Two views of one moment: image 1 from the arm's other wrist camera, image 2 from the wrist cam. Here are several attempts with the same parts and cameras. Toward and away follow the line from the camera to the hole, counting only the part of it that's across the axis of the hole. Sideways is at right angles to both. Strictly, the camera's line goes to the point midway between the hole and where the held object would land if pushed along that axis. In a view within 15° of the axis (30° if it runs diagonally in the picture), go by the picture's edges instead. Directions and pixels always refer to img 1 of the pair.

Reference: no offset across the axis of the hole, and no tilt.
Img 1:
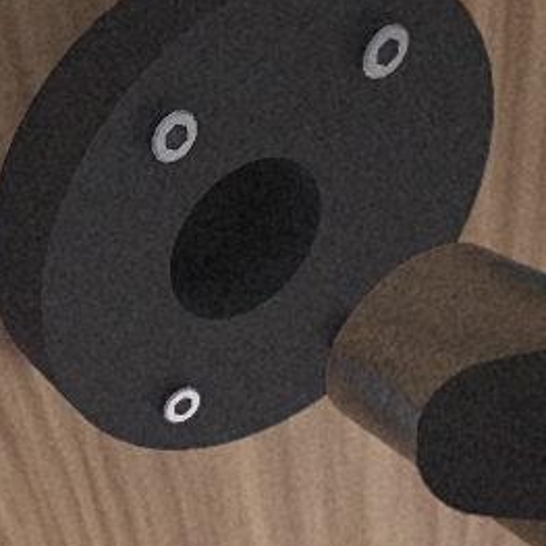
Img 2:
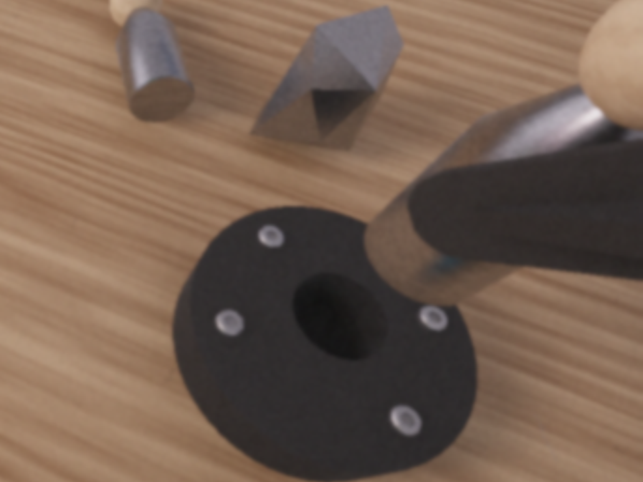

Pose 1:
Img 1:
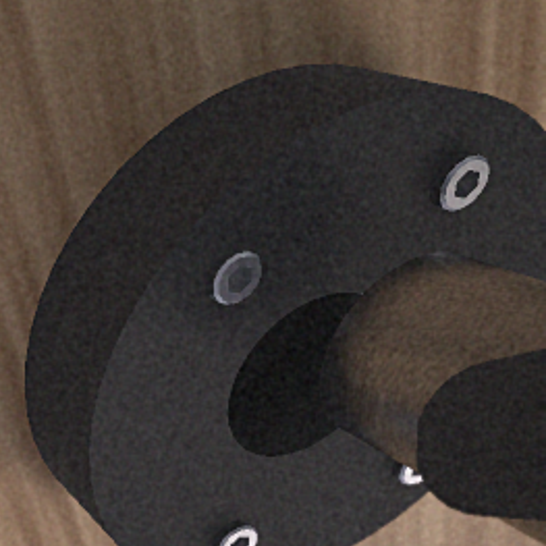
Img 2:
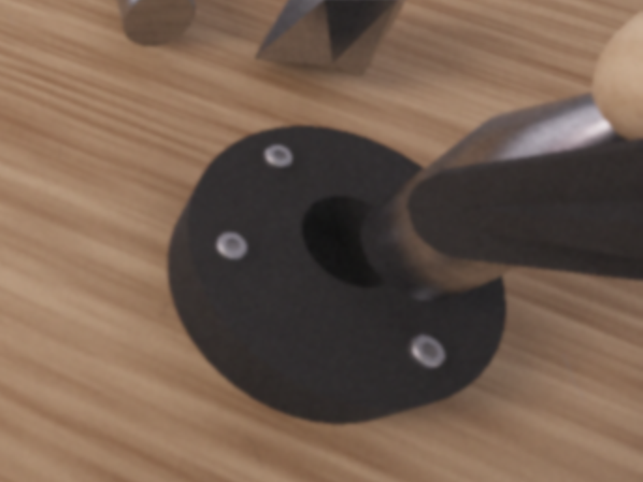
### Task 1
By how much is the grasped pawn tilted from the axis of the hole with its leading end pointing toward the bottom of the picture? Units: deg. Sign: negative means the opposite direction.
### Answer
3
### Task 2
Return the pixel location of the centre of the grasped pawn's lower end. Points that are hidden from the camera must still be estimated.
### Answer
(398, 345)
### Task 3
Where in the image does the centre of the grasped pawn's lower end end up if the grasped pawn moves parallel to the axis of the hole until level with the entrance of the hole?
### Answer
(338, 314)

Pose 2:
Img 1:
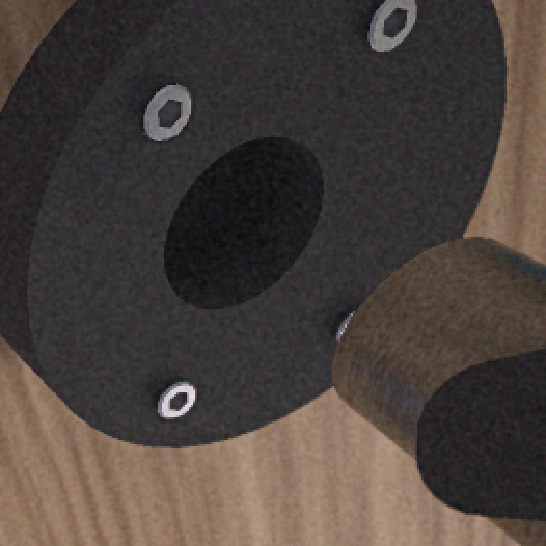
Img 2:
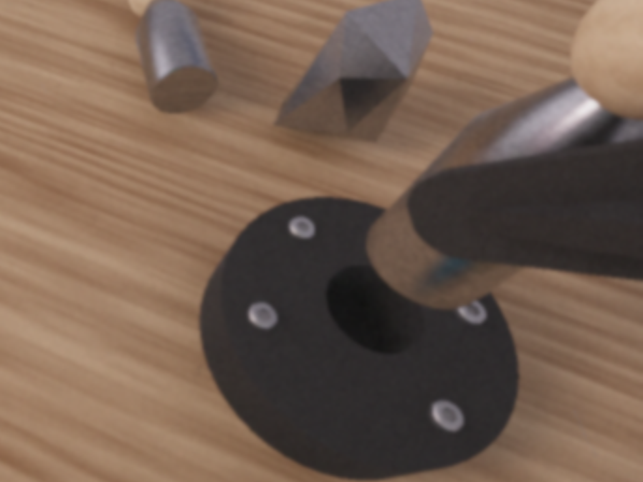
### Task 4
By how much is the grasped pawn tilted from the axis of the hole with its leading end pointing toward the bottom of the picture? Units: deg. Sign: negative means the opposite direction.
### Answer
-4
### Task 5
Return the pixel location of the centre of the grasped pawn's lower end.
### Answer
(420, 327)
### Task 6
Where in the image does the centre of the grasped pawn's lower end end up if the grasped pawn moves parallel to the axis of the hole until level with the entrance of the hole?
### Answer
(272, 247)

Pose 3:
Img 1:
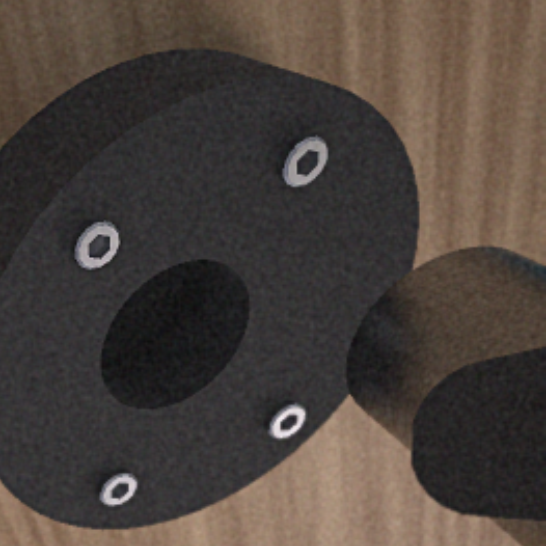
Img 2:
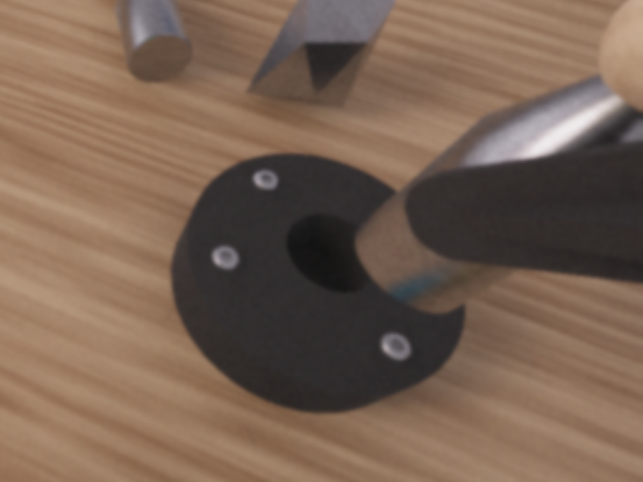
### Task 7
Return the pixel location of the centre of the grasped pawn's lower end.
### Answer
(439, 338)
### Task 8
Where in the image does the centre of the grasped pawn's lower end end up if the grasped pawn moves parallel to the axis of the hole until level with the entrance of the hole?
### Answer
(288, 254)

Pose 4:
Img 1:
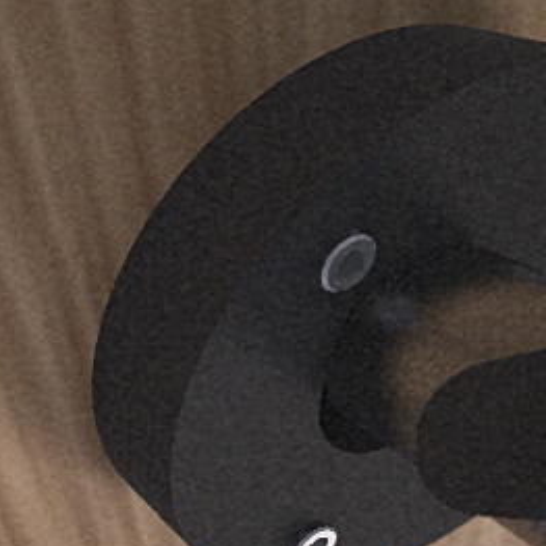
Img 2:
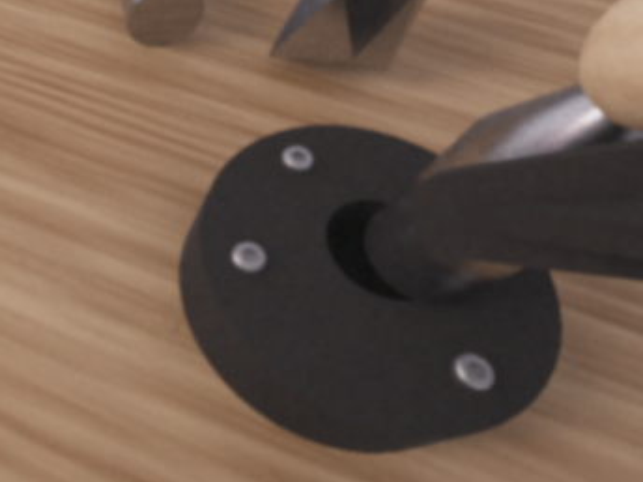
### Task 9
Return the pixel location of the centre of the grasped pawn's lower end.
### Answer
(409, 334)
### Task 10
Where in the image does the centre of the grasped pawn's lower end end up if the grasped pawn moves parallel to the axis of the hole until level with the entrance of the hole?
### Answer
(404, 331)

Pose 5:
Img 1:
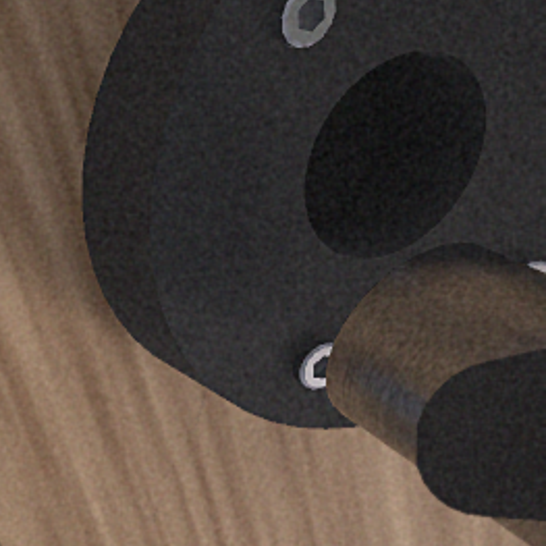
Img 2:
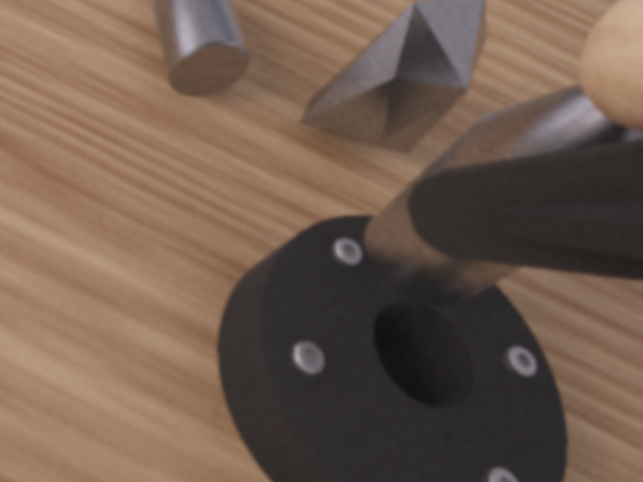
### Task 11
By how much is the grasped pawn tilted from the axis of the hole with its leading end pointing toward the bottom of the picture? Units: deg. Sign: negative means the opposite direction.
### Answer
-7
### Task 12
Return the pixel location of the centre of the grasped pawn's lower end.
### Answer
(409, 334)
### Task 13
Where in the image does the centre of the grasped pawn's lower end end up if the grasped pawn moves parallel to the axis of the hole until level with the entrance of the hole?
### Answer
(331, 304)
